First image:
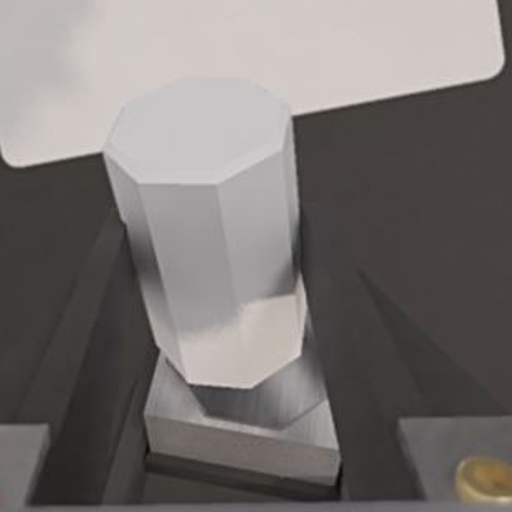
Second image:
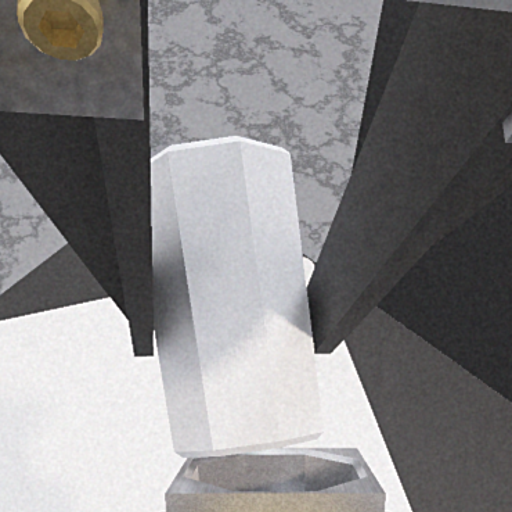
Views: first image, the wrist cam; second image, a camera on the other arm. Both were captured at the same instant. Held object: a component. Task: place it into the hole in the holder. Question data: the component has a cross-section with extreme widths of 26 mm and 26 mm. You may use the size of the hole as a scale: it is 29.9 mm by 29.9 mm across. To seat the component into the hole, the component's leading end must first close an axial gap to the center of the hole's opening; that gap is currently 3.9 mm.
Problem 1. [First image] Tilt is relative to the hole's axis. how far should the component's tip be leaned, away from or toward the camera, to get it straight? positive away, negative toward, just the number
+8°

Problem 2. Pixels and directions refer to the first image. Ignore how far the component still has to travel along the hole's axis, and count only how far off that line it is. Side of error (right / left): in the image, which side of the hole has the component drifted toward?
Left

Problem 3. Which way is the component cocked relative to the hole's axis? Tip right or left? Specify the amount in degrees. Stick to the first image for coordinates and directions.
Right, 7°

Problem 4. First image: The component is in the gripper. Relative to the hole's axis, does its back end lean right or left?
Left
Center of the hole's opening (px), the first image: (256, 344)
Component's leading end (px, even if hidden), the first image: (232, 330)
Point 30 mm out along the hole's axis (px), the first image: (260, 244)
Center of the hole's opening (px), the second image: (275, 467)
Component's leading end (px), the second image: (250, 446)
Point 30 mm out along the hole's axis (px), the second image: (275, 293)
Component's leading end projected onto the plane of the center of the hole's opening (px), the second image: (251, 467)
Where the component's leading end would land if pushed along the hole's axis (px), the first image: (232, 341)

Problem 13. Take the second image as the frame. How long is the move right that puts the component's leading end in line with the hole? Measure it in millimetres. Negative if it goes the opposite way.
4.4

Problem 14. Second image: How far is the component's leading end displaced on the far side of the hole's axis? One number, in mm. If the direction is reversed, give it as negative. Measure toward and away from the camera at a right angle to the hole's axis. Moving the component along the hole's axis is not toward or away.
-0.1
